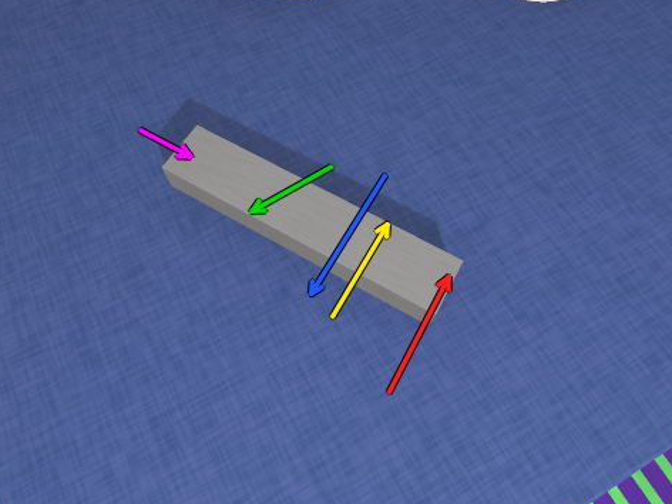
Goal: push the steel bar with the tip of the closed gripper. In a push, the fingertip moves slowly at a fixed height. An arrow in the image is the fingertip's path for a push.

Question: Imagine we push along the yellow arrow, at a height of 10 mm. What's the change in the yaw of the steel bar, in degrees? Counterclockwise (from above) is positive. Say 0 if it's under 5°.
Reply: 26
